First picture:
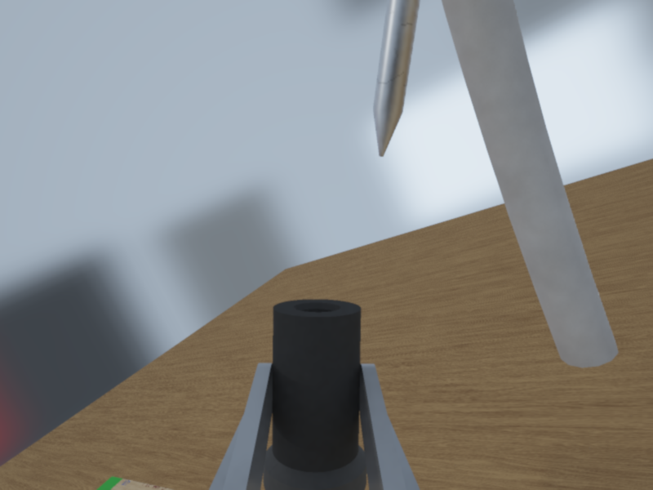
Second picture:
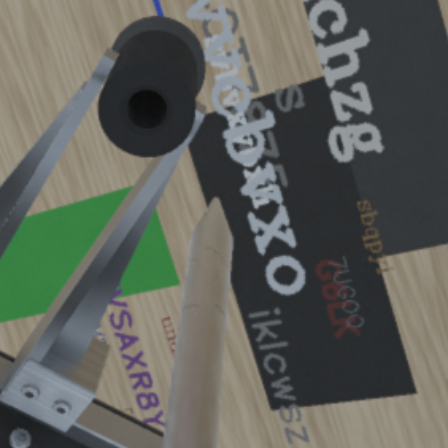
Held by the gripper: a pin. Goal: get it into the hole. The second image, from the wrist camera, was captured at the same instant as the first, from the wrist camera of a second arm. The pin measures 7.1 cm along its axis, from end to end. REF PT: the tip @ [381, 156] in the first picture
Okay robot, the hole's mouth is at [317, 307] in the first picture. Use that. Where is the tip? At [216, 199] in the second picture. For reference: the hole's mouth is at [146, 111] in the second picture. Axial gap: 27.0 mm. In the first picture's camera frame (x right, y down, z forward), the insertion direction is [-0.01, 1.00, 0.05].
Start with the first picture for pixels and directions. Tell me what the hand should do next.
Tilt the pin's back end 6° left and 16° to the far side, pivoting on its tip. Move the pin 11 mm left and 3 mm to the near side. Then push it straight in.
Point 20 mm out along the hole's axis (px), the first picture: [318, 193]
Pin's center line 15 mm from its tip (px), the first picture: [394, 66]
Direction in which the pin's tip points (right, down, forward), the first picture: [-0.10, 0.94, 0.33]
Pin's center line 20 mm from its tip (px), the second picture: [203, 312]
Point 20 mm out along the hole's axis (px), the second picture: [136, 153]
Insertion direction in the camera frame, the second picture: [0.02, -0.41, 0.91]
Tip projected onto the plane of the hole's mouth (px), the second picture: [214, 134]
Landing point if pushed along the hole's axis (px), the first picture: [378, 305]
